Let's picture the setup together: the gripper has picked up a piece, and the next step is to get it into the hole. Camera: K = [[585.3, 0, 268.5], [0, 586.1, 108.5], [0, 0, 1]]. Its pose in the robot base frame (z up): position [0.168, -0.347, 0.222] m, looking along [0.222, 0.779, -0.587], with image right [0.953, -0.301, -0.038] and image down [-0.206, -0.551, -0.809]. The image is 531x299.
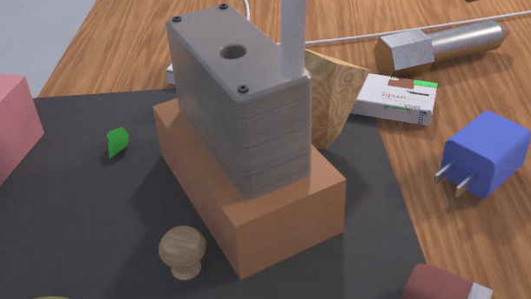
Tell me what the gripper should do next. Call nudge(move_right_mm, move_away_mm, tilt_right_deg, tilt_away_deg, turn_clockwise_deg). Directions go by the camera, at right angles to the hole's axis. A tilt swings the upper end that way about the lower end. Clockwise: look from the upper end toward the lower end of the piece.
nudge(-24.1, 33.8, -3, -3, 0)

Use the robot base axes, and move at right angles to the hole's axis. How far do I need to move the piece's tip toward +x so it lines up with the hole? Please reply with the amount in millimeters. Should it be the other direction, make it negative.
-14.4

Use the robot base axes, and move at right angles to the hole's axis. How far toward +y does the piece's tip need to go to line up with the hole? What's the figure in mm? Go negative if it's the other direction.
+38.9

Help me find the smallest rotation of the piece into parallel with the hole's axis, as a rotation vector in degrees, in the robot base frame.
[2, -3, 0]

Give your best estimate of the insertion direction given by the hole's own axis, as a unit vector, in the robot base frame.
[0.00, 0.00, -1.00]

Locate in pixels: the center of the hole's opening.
[232, 51]

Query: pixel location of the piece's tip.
[291, 74]

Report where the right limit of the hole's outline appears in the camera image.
[246, 50]

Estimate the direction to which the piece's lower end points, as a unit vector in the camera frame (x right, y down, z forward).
[0.00, 0.84, 0.54]

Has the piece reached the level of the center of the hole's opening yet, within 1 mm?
no

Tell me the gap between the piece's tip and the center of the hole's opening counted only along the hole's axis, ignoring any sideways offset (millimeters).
7.9

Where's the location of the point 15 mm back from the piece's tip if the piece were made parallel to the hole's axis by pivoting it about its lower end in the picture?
[291, 40]

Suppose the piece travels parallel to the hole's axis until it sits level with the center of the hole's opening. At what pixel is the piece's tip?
[292, 90]
